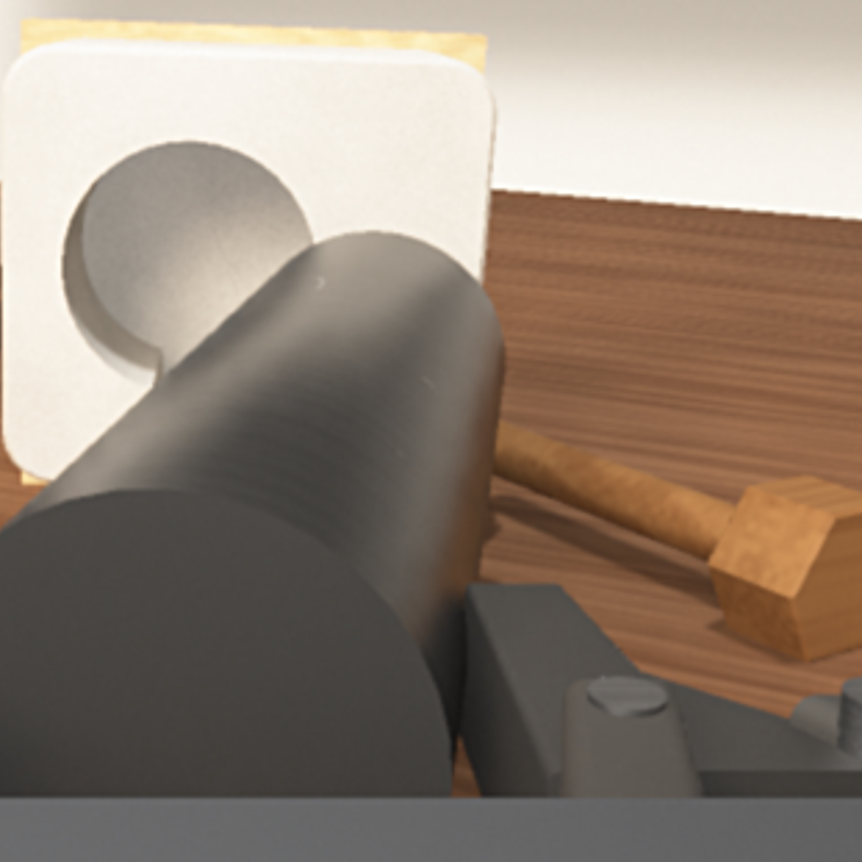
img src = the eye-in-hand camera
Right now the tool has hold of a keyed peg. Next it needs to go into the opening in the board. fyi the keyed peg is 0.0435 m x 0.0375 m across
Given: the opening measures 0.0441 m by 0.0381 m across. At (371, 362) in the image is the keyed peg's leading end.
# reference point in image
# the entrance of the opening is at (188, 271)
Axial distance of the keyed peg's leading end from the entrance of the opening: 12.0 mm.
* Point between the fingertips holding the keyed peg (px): (202, 660)
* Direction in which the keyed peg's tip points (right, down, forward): [0.21, -0.28, 0.94]
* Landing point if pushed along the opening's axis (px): (366, 344)
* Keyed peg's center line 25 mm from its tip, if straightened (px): (384, 406)
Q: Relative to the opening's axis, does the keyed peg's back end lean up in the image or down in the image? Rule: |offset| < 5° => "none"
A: none
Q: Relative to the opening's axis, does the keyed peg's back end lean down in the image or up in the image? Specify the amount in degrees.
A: 1° up
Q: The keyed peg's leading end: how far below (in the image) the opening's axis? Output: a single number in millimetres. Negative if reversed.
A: +10.8
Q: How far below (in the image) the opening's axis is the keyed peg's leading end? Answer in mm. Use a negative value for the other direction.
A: +10.8
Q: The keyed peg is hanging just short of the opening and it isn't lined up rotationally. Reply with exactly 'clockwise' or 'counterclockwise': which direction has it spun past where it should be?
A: counterclockwise
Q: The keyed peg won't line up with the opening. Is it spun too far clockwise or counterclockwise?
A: It's spun 2° too far counterclockwise.
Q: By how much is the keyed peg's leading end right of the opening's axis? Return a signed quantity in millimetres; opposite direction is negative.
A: +26.6
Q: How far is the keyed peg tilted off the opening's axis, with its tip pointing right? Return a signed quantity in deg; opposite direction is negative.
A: +10
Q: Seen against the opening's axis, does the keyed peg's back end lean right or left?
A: Left
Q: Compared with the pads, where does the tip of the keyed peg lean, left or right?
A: Right
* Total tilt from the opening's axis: 10°
